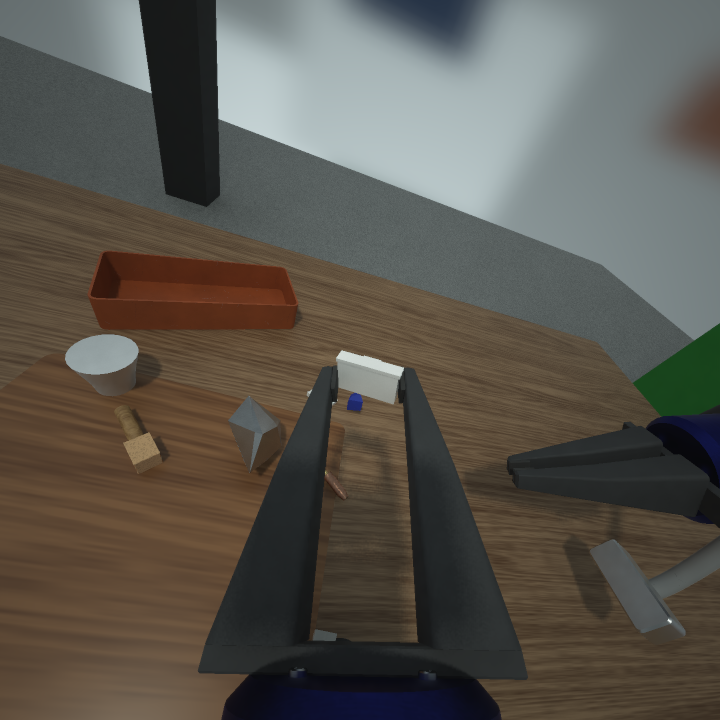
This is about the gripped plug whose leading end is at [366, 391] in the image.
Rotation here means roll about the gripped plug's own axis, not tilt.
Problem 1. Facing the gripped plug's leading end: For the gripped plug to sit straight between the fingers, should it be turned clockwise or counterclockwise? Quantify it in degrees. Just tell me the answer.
Clockwise, 19°
